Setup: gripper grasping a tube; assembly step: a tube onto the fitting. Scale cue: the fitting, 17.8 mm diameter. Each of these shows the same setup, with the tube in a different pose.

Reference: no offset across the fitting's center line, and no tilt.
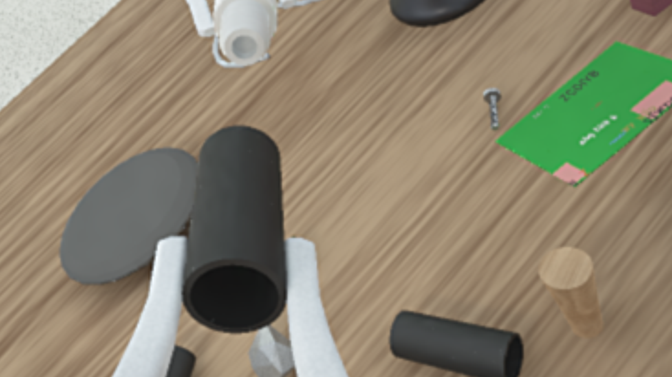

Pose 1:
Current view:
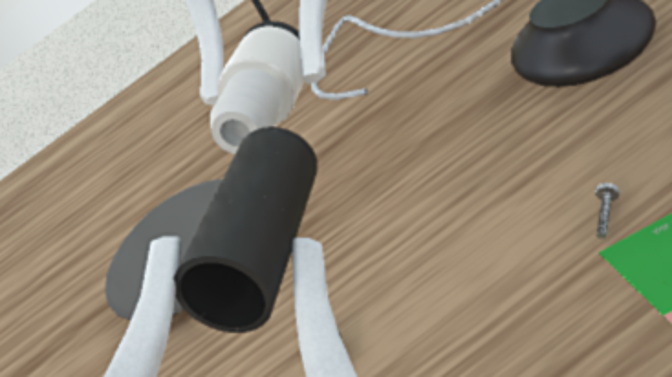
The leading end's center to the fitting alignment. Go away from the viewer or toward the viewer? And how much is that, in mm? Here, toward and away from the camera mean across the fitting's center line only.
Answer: 5.0 mm away
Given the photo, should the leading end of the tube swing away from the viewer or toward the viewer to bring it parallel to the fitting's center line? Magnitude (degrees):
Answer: 0°
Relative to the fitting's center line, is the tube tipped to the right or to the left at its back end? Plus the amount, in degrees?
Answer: 0°
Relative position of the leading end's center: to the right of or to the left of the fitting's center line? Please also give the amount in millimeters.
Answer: 13.5 mm right
